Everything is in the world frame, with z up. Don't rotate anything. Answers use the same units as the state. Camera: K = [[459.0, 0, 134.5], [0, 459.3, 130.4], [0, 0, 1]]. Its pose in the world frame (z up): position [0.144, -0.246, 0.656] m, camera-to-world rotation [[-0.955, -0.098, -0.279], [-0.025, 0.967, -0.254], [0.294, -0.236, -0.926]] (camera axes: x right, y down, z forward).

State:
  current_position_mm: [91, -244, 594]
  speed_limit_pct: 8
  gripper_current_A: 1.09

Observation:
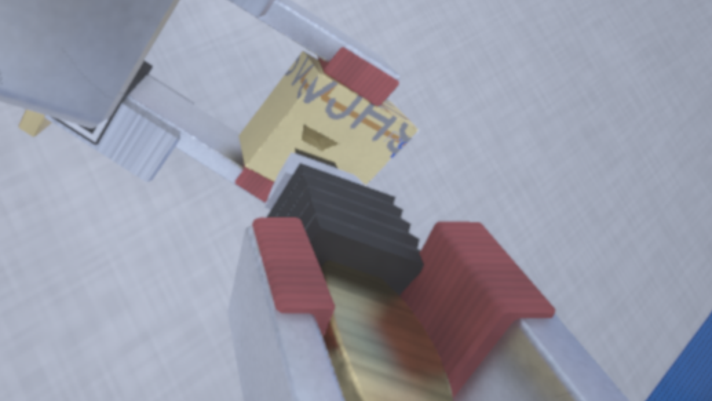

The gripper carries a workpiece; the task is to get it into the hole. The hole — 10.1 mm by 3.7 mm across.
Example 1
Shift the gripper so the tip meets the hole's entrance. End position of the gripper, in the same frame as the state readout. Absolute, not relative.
[84, -250, 588]
